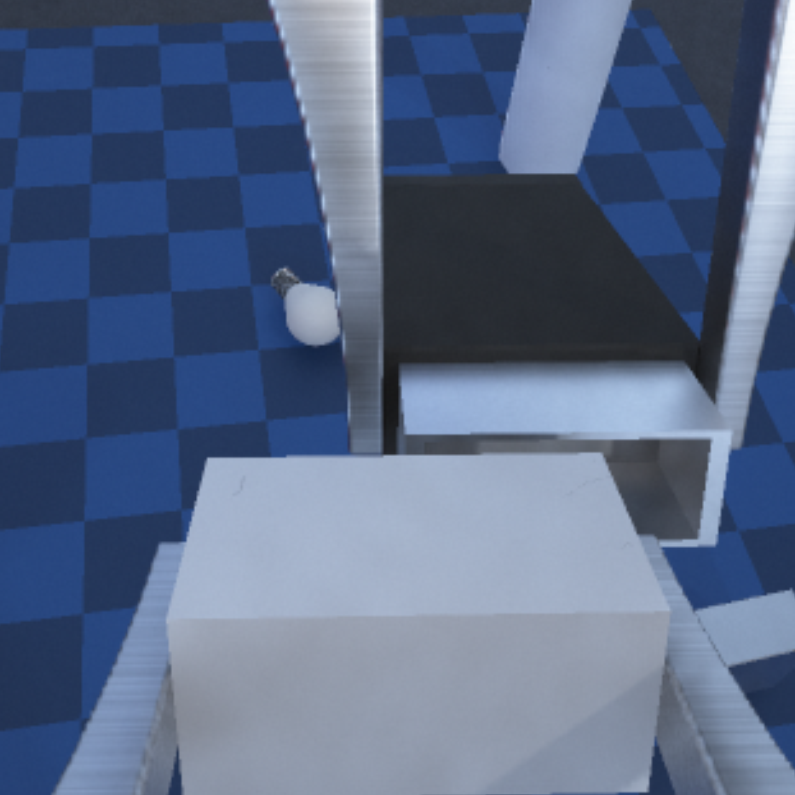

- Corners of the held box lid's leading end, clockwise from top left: [207, 456], [601, 451], [587, 605], [218, 611]
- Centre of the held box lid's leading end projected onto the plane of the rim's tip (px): [401, 495]
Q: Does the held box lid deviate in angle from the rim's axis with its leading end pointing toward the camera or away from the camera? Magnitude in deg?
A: 0°
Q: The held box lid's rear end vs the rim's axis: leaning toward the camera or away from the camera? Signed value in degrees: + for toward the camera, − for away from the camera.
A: 0
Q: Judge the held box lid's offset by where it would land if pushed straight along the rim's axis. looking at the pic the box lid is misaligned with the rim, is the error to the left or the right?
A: to the left
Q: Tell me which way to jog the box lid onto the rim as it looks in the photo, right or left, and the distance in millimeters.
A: Right, 20.4 millimeters
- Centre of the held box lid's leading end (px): [404, 533]
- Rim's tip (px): [564, 491]
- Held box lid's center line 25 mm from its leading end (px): [416, 690]
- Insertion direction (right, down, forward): [-0.02, -0.36, 0.93]
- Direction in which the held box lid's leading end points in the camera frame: [-0.02, -0.36, 0.93]
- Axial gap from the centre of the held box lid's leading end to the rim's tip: 8.1 mm
